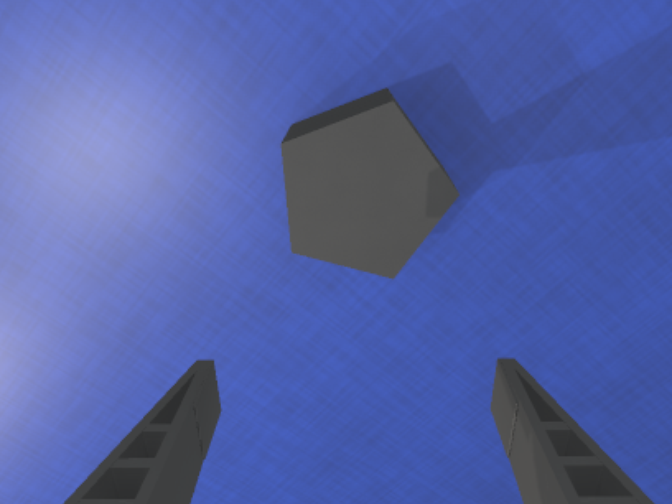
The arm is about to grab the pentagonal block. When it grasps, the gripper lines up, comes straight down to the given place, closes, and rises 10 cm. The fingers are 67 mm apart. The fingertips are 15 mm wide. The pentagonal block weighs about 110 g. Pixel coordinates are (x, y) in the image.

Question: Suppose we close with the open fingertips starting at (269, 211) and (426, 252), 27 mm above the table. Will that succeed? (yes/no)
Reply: yes
